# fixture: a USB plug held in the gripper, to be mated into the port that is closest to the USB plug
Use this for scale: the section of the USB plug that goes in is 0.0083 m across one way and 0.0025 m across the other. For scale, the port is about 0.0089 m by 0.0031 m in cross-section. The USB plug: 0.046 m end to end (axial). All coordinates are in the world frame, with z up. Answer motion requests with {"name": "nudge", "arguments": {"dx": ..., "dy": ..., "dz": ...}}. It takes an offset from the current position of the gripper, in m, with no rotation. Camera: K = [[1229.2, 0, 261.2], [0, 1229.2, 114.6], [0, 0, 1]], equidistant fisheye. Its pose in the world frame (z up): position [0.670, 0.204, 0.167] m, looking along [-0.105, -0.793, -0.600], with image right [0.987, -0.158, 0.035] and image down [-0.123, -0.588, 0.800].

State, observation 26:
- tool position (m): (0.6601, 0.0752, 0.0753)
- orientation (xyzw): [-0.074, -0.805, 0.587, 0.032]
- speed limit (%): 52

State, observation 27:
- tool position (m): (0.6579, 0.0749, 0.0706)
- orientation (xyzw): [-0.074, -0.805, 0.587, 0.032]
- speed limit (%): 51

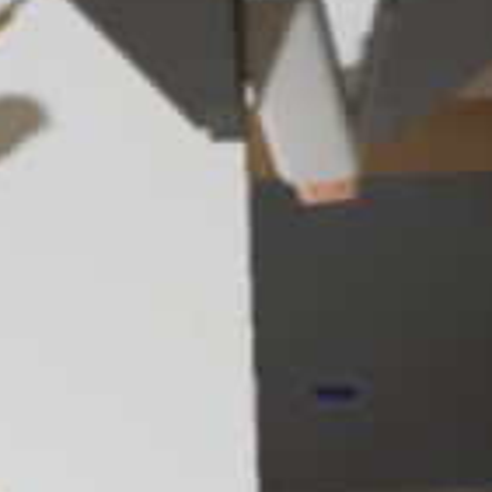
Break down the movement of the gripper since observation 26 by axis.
(-0.0022, -0.0003, -0.0047)
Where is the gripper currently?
(0.6579, 0.0749, 0.0706)
